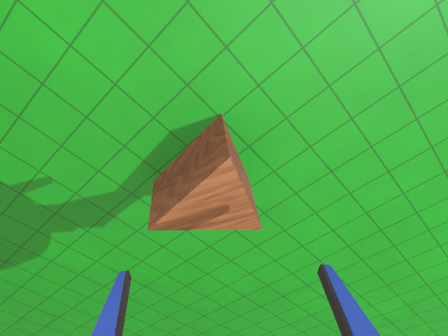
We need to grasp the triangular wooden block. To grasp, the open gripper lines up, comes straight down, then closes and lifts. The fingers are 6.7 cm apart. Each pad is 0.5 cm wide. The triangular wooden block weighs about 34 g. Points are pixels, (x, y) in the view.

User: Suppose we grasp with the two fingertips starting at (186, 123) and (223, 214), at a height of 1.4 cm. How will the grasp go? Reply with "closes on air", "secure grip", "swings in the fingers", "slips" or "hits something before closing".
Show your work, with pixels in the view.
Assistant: Way in: clear.
The fingers overlap it by 2.7 cm from their tips.
Width at the pads: 3.4 cm
Once gripped, the pads press on it about 25° from head-on.
Weight: about 34 g
Center of mass: (209, 182), 0.1 cm horizontally from the middle of where it's gripped
The pads can hold that.
Answer: secure grip
